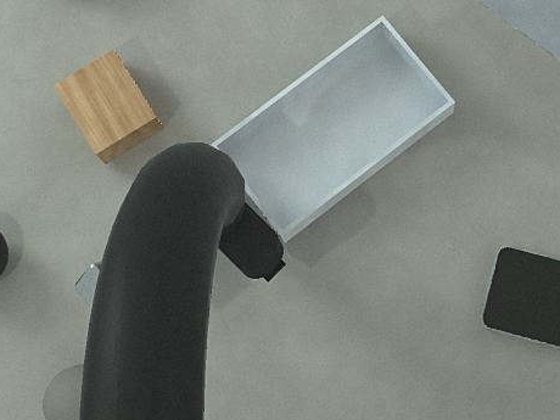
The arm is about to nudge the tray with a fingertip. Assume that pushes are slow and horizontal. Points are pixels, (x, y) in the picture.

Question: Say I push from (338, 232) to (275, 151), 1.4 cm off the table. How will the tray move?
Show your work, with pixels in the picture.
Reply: In the picture, it goes mostly up.
The center of mass is at (334, 130).
The push's line passes left of the center of mass.
Pushing up, left of the center of mass, turns it clockwise.
Answer: It slides, and turns clockwise by about 40° (seen from above).
